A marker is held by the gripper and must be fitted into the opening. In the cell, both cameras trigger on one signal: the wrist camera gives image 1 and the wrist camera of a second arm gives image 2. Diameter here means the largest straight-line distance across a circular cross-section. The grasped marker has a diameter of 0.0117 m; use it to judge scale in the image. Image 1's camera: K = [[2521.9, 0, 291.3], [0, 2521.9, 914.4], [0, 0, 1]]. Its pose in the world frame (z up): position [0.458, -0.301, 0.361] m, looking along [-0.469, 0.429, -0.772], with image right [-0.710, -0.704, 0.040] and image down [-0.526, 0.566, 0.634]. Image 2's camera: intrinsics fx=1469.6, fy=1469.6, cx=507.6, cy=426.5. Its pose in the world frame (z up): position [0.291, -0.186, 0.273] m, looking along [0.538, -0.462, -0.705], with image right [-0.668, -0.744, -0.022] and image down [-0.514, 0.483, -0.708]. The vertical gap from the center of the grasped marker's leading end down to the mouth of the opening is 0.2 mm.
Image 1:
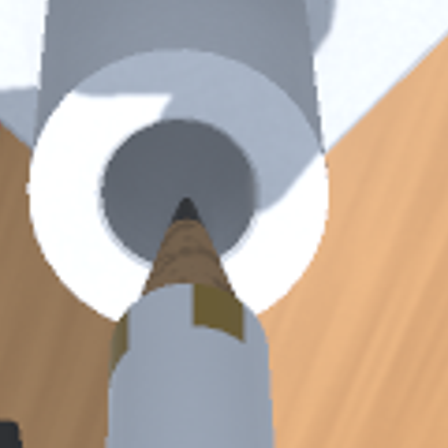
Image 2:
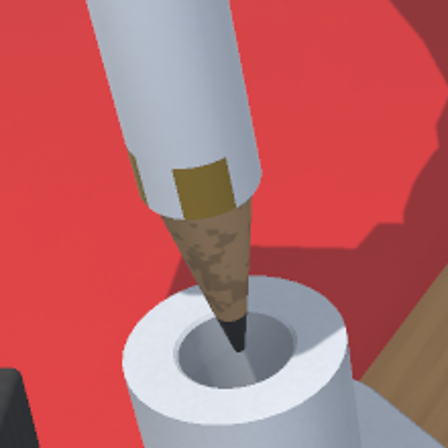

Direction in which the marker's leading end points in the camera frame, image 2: [0.03, 0.66, 0.75]
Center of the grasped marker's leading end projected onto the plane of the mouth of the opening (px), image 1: [186, 203]
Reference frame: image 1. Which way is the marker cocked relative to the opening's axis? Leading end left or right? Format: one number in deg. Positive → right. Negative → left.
0
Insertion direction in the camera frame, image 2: [0.02, 0.71, 0.71]
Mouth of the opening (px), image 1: [178, 197]
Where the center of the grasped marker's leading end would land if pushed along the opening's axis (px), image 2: [239, 349]
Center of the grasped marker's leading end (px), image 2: [239, 348]
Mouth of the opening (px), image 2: [235, 346]
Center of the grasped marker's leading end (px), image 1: [186, 204]
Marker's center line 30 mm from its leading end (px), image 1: [190, 406]
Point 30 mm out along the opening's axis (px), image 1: [181, 373]
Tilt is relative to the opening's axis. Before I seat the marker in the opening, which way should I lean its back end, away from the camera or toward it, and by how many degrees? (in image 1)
Toward the camera, by 4 degrees.
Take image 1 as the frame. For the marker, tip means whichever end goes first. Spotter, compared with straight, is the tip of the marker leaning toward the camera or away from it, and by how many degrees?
Toward the camera, 4°
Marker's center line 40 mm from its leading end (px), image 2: [163, 24]
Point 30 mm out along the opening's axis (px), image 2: [185, 105]
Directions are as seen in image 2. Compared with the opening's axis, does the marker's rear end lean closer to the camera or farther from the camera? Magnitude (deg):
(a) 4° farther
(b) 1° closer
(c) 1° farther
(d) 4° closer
d
